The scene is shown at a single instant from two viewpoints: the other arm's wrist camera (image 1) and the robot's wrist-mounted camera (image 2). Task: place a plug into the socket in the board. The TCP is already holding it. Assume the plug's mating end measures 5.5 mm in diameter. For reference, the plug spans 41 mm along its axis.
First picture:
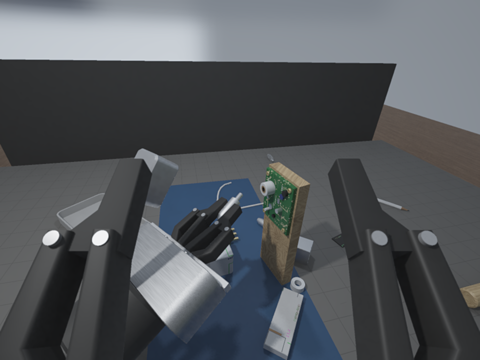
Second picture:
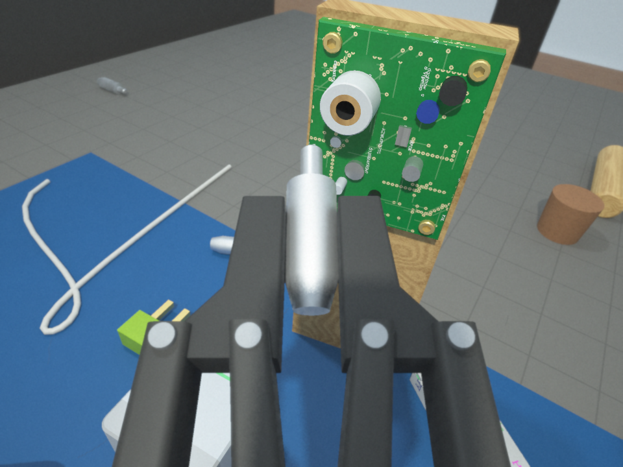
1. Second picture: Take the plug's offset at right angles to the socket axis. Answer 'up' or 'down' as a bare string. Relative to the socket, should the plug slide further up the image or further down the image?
down
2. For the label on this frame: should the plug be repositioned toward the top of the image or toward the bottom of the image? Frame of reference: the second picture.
Bottom
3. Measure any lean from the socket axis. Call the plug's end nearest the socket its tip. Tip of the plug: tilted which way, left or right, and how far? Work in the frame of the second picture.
18° to the left
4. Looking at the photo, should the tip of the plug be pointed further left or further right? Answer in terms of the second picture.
It should be pointed further right.
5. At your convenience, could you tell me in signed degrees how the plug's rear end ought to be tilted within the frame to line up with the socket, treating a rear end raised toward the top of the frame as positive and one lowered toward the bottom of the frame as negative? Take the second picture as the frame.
+27°
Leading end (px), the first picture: (241, 193)
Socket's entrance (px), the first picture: (263, 189)
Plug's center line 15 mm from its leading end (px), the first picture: (233, 203)
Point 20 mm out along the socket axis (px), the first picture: (249, 193)
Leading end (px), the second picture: (311, 149)
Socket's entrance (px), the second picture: (345, 110)
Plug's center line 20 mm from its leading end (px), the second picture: (311, 220)
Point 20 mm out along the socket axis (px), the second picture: (324, 138)
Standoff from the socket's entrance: 31 mm
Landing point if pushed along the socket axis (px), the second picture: (345, 104)
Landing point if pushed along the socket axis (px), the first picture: (263, 188)
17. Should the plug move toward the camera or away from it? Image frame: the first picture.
away
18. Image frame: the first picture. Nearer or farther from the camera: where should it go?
farther
